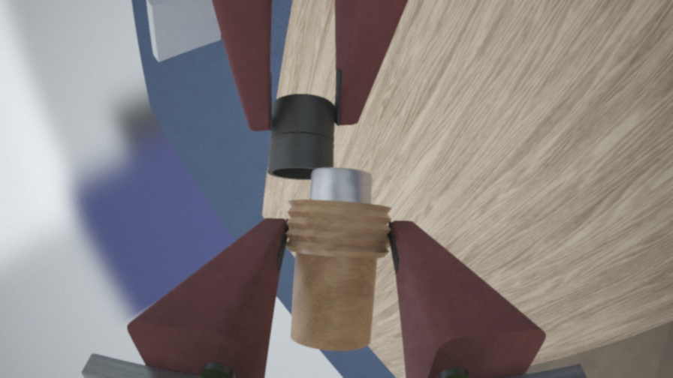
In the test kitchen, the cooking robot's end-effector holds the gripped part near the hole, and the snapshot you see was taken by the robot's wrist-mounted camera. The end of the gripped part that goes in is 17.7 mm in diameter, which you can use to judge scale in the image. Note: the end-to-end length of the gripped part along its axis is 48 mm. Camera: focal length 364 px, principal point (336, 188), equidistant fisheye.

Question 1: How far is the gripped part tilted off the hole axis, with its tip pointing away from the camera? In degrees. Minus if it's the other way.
-2

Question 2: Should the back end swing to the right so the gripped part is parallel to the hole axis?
Yes

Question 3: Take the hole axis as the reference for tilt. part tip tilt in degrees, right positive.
3

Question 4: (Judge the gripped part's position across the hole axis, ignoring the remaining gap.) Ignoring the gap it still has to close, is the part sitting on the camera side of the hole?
Yes

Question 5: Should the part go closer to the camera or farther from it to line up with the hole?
Farther

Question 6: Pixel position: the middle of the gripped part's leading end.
(342, 172)

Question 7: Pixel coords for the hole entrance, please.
(300, 174)

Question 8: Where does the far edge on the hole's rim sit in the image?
(301, 179)

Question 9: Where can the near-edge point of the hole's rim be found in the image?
(299, 167)

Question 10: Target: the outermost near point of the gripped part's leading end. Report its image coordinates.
(344, 167)

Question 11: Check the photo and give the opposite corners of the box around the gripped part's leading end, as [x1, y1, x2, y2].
[313, 167, 371, 177]

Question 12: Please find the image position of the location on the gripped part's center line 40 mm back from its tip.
(332, 310)

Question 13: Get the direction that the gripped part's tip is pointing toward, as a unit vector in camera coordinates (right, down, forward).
[0.07, -0.99, 0.12]

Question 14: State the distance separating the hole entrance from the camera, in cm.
11.9 cm

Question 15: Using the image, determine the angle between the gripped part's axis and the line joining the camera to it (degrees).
81 degrees

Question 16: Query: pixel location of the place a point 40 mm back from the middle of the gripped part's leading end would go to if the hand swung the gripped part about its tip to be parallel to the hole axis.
(339, 312)

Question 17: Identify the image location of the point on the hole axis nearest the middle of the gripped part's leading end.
(300, 180)

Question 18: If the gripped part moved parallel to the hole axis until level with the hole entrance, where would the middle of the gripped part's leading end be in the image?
(342, 166)

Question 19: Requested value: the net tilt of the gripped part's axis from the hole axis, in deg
4 degrees
